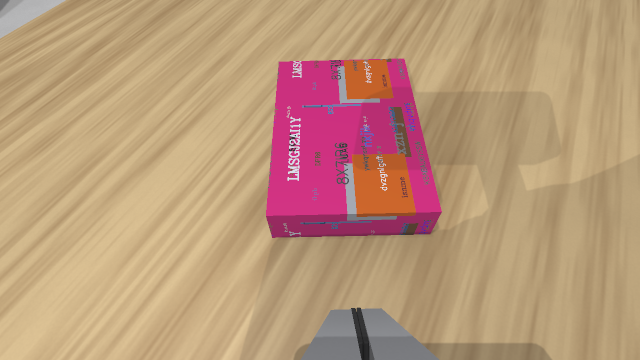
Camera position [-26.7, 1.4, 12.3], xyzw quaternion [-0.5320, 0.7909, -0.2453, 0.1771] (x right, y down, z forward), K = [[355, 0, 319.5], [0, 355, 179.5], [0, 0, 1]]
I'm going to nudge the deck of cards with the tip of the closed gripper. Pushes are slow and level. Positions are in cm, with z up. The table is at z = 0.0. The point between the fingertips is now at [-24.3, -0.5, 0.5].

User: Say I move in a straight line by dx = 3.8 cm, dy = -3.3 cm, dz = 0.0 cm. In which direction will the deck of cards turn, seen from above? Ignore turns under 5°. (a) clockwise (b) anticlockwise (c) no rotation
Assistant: b

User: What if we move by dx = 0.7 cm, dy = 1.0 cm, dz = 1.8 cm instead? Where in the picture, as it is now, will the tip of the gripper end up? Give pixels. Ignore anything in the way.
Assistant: [316, 291]
